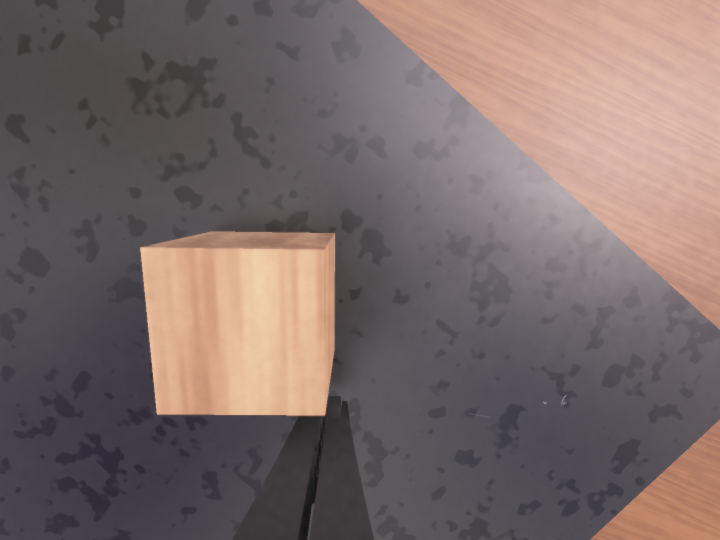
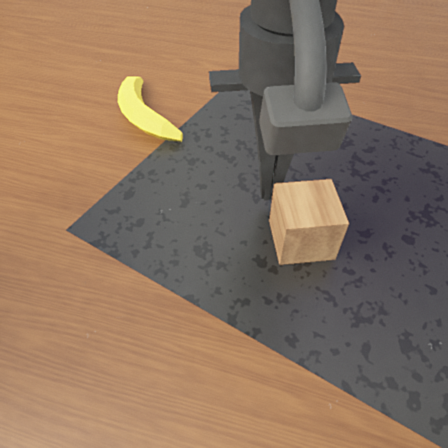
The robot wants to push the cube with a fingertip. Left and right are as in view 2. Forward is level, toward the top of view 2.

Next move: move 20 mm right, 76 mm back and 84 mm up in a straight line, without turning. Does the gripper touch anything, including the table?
Yes.
